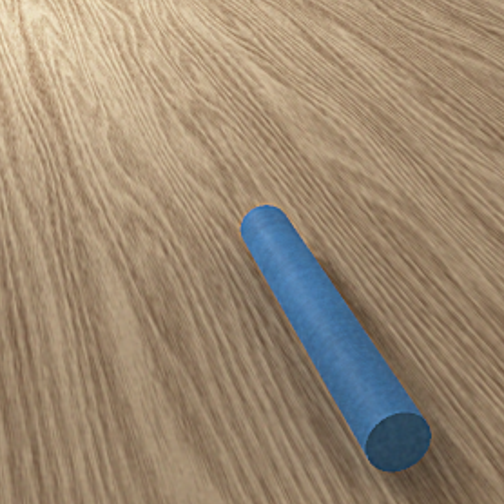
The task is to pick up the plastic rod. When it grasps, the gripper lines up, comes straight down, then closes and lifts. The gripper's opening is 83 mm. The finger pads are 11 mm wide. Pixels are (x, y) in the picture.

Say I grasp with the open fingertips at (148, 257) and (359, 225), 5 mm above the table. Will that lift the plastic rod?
Yes.
